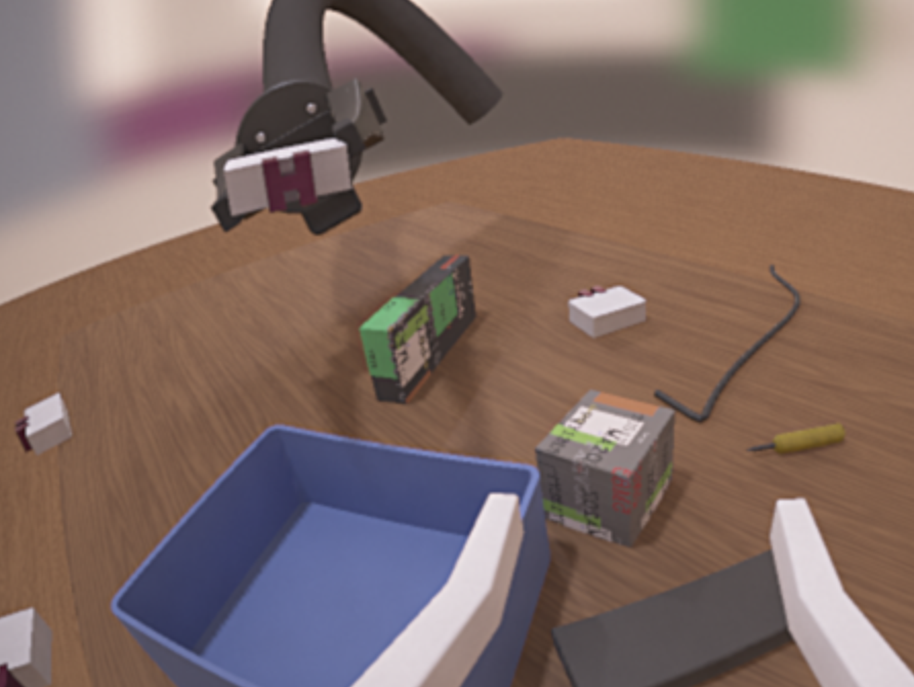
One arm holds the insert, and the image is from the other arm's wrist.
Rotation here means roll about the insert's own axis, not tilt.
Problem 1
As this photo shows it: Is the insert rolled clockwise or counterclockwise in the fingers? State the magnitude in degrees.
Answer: 19° clockwise
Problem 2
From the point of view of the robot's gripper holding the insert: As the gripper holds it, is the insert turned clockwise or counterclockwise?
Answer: Counterclockwise
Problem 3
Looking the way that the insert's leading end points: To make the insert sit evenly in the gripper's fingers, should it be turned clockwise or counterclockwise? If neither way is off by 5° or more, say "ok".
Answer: Clockwise
